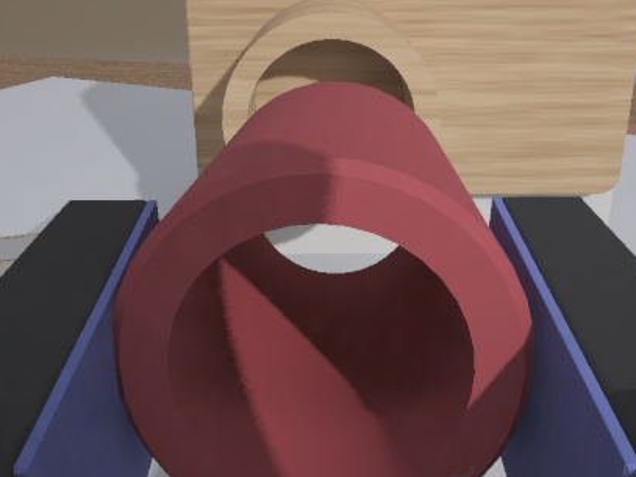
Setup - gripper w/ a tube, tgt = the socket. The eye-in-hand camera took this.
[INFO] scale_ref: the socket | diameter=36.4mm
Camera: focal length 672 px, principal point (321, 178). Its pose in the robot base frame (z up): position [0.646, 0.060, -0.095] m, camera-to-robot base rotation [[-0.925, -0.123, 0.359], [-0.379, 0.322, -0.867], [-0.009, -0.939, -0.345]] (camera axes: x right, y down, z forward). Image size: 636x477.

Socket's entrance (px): (331, 123)
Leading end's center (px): (334, 196)
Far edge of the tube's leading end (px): (339, 302)
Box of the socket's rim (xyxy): [247, 39, 415, 201]
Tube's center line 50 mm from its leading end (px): (319, 365)
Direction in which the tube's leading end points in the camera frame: [0.04, -0.26, 0.97]
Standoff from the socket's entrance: 42.7 mm
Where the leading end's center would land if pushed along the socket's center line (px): (331, 123)
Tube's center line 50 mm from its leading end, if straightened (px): (344, 411)
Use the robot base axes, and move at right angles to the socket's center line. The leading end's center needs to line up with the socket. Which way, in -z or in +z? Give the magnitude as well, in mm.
-z, 0.1 mm
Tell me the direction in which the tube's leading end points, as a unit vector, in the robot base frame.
[0.34, -0.94, -0.09]
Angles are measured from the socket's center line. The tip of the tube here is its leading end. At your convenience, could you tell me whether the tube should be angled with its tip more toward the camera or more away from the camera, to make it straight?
Toward
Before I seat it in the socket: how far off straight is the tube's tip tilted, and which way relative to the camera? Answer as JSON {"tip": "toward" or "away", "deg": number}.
{"tip": "away", "deg": 5}
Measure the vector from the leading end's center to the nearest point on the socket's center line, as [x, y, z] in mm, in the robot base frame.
[0.0, 0.0, -0.1]
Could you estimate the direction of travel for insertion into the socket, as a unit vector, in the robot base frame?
[0.38, -0.93, 0.00]
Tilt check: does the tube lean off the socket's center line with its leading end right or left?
Right
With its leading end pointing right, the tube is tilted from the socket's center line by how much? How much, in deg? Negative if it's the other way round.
+2
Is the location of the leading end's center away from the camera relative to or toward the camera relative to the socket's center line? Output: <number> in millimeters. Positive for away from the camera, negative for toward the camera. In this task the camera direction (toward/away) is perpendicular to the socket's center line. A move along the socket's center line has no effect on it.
-0.1
